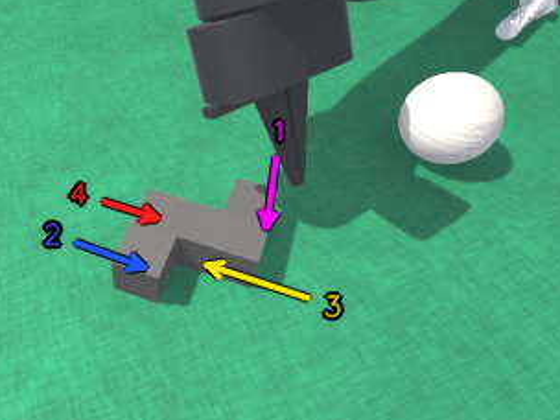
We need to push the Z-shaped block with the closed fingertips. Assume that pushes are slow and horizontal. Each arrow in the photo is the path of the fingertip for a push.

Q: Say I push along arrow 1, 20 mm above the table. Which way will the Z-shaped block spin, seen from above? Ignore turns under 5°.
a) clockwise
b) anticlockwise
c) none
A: a
